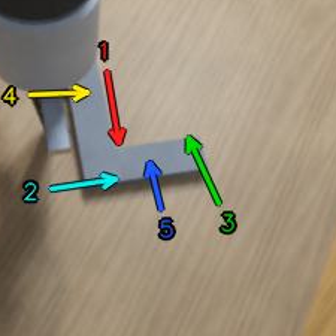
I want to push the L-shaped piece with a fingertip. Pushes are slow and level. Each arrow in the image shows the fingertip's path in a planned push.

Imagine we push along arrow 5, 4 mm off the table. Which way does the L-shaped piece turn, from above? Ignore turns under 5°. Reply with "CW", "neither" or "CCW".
CCW
